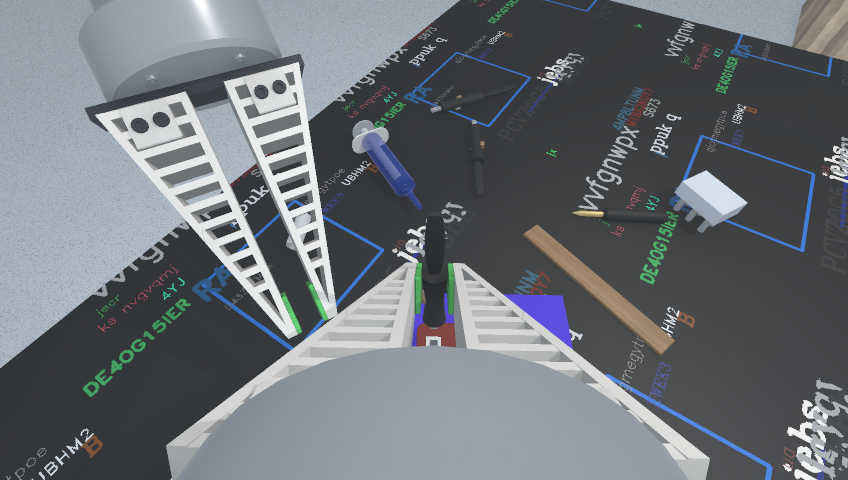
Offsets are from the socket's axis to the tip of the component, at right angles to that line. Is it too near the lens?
No

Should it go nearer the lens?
Yes
